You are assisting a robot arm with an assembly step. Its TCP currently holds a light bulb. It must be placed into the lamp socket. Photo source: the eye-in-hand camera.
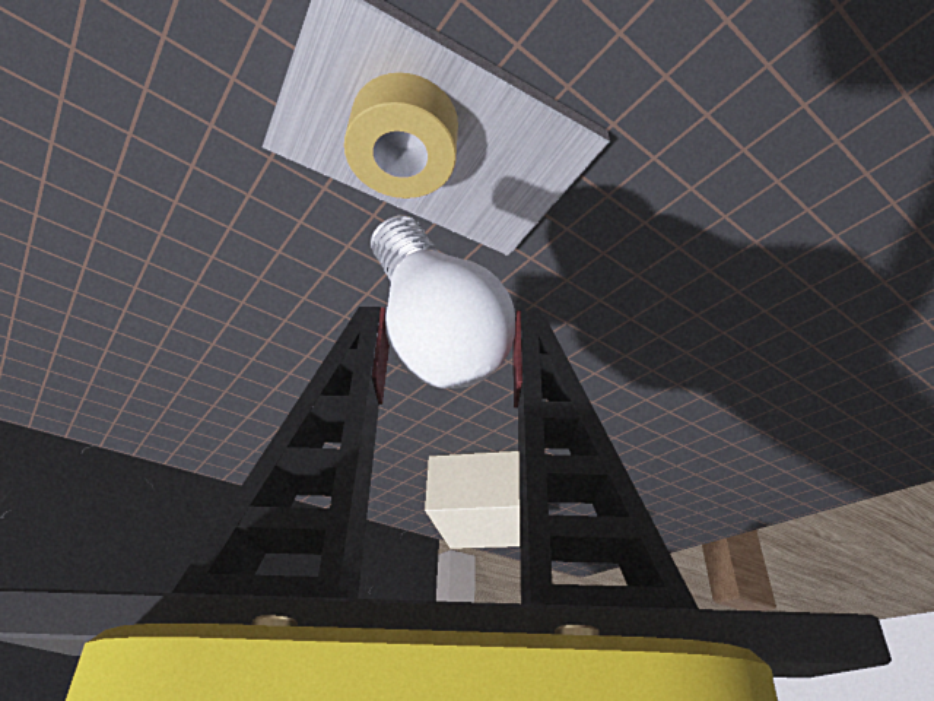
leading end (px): (394,235)
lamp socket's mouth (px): (400,155)
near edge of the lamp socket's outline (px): (403,131)
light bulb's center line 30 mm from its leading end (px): (458,334)
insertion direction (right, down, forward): [0.03, -0.81, 0.59]
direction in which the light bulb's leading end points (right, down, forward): [-0.47, -0.73, 0.50]
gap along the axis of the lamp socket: 27.1 mm
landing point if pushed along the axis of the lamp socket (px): (405,158)

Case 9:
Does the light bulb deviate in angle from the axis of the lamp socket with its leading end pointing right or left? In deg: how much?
left, 29°

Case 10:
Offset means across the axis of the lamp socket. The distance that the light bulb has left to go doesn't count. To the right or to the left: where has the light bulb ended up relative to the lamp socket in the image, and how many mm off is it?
To the right, 1.5 mm

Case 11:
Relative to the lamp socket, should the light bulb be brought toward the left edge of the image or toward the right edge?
It should be brought toward the left edge.

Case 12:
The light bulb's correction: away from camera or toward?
Toward the camera.
